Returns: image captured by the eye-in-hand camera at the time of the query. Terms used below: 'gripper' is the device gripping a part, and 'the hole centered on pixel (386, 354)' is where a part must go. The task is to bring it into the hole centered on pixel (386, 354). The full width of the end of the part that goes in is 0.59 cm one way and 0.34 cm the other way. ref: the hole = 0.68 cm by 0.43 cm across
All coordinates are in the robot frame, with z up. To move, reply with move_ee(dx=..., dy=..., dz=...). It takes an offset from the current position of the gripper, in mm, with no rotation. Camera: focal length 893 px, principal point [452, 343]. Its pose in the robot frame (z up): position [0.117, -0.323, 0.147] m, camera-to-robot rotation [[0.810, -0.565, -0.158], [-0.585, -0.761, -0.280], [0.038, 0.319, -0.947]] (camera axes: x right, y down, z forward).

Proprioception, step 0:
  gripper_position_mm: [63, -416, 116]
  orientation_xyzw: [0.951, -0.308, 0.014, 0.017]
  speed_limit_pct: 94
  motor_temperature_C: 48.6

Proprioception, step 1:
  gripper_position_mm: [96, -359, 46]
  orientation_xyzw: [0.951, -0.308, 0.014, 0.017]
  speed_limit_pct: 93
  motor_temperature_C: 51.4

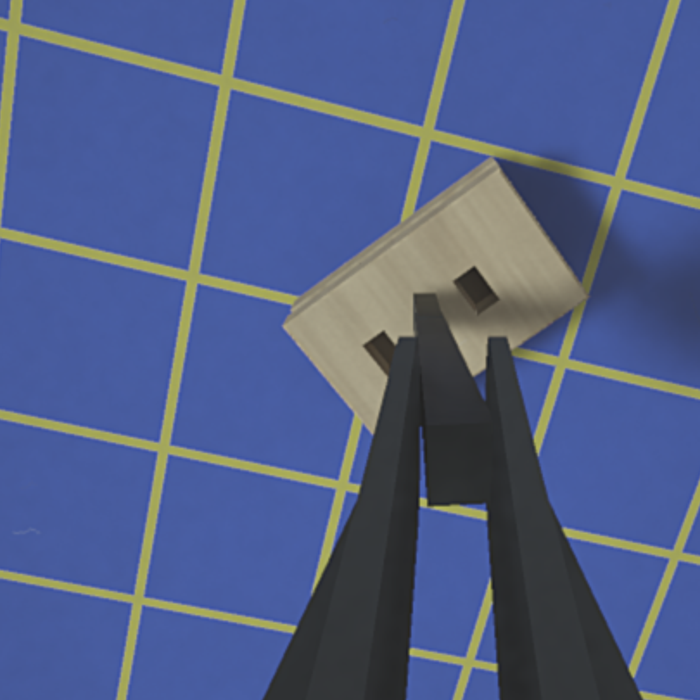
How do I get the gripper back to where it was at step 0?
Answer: move_ee(dx=-33, dy=-57, dz=70)
